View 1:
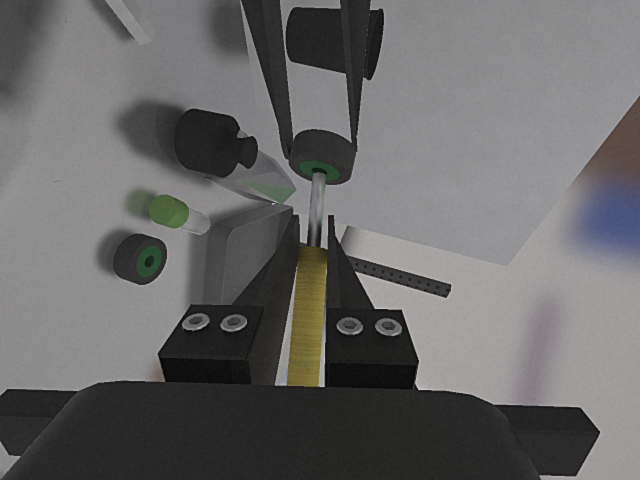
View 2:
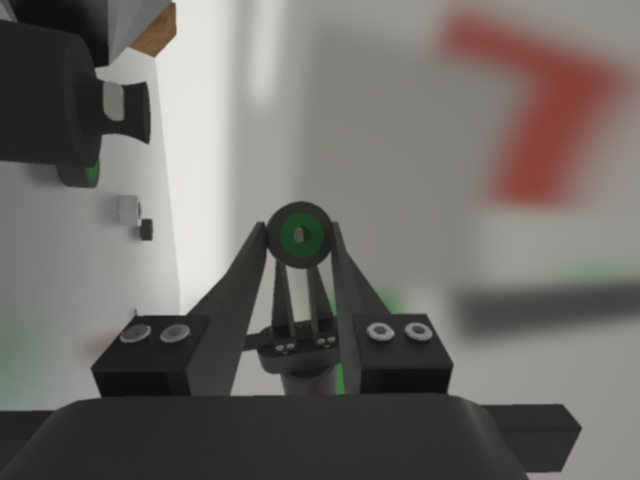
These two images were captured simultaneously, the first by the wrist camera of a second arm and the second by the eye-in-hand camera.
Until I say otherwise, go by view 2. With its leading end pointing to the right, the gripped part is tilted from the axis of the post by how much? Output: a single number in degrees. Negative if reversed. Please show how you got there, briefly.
Leading end at (296, 235)
10 mm back along its center line: (300, 235)
If it were straight, that would be at (297, 235)
The difference has a component of 2.9 px to the right
At about 1.99 px/mm, that's 2.9 / 1.99 = 1.5 mm
Its back end leans asin(1.5 / 10) = 9° that way, so its leading end points to the left
=> -9

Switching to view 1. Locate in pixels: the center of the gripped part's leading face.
(319, 171)

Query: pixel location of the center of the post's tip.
(319, 175)

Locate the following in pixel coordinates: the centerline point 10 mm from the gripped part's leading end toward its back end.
(323, 154)

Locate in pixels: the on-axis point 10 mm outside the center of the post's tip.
(320, 157)

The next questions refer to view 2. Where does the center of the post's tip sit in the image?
(296, 236)

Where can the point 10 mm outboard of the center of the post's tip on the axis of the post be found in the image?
(297, 236)

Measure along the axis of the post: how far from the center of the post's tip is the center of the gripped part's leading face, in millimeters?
2.5 mm

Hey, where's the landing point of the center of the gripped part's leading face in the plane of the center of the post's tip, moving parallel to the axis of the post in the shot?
(296, 235)

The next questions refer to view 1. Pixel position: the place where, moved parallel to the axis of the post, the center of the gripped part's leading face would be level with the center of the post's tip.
(318, 175)
